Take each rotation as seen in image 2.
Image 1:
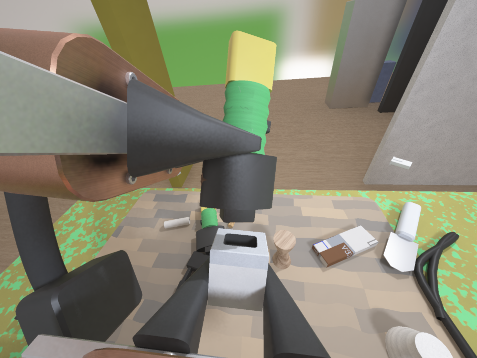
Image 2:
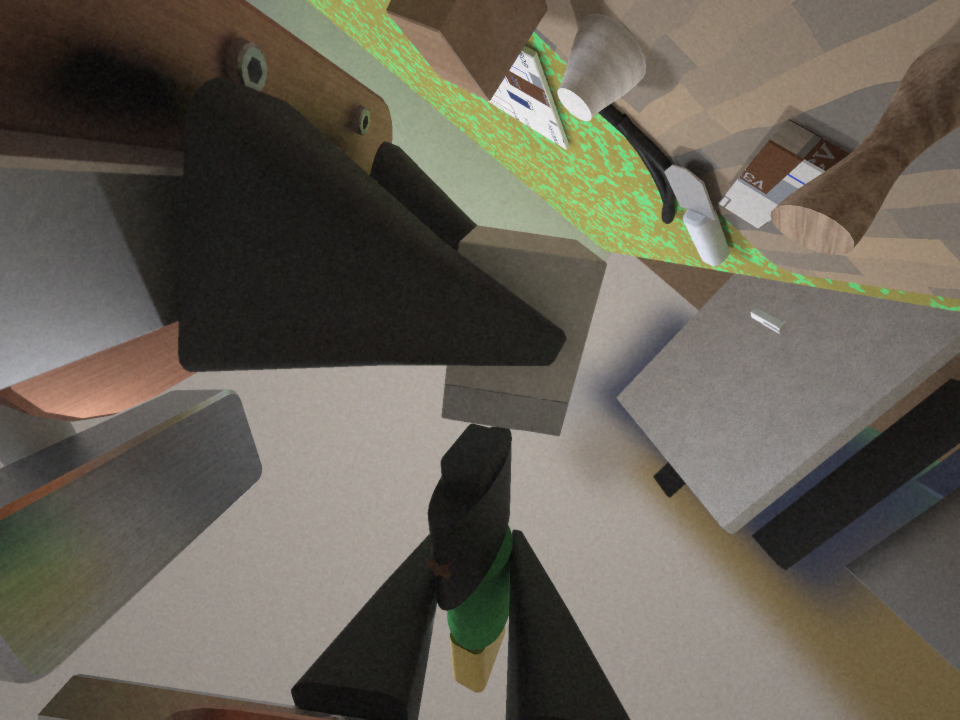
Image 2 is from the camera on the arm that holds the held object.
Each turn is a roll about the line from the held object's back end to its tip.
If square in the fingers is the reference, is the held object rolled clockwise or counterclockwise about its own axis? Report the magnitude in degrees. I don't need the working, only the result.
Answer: clockwise, 20°
